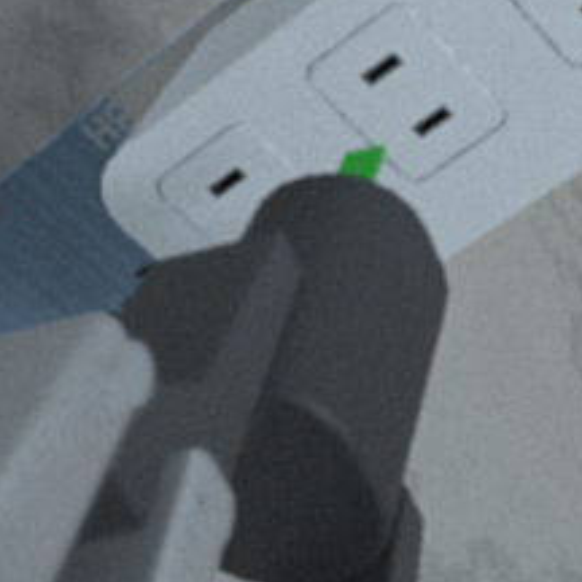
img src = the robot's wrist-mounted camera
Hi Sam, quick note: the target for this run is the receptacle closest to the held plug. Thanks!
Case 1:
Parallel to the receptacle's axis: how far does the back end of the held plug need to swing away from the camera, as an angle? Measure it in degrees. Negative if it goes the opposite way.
-3
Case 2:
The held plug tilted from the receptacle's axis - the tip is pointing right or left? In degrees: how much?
2 deg right
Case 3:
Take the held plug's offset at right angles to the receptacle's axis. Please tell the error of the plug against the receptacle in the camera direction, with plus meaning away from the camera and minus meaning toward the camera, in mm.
+4.9 mm
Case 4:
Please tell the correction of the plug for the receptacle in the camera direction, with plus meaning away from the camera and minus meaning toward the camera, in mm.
-4.9 mm
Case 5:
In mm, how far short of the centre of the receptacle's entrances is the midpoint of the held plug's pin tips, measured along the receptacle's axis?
18.2 mm
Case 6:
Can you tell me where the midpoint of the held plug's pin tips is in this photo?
(381, 184)
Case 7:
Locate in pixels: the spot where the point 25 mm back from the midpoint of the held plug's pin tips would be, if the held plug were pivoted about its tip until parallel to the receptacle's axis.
(344, 297)
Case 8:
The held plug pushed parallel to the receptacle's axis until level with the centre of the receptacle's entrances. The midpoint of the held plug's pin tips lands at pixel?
(402, 120)
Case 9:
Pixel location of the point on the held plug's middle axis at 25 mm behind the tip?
(335, 301)
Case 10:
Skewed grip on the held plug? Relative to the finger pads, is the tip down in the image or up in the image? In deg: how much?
1 deg down
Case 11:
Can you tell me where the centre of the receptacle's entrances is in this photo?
(407, 96)
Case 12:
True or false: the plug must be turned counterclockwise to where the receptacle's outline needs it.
True
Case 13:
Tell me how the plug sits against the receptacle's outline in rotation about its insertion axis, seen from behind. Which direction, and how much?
Clockwise, 22 degrees
